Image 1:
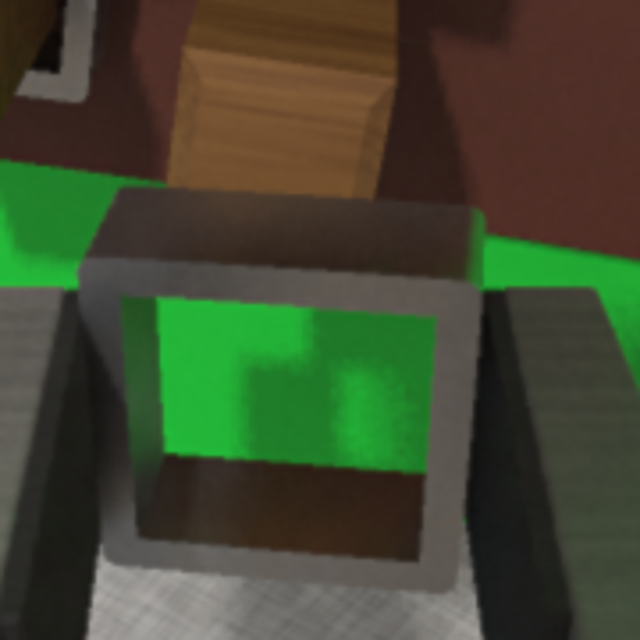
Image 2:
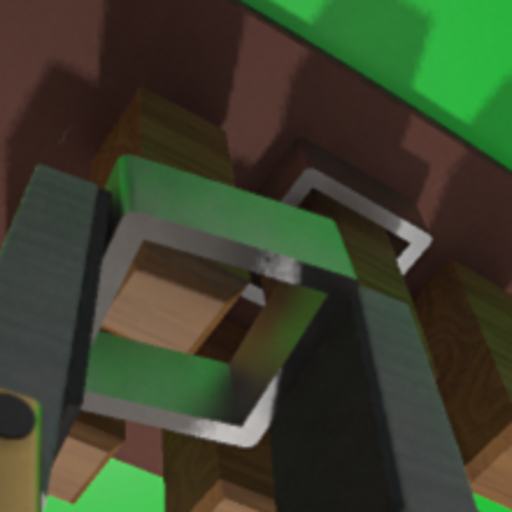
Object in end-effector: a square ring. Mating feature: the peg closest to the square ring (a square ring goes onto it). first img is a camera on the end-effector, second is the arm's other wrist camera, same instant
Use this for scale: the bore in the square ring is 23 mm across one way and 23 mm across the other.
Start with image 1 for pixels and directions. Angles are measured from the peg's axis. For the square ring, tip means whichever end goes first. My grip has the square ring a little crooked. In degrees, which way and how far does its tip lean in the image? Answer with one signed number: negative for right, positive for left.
-4°

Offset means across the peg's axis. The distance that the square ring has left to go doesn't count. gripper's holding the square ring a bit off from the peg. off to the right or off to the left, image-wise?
to the right

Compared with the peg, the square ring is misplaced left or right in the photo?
Right

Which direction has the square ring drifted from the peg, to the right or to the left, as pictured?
It has drifted to the right.

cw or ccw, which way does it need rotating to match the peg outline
cw

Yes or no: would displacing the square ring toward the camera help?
Yes
